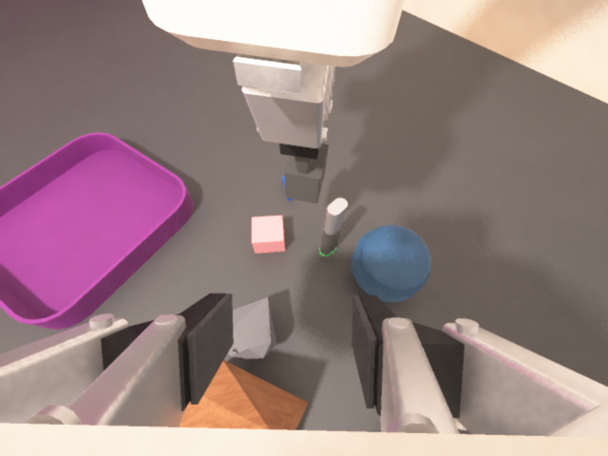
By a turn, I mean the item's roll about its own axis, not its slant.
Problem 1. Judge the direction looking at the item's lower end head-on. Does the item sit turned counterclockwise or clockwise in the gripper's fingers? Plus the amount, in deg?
4° counterclockwise
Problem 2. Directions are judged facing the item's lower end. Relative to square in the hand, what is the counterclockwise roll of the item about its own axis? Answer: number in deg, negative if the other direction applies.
4
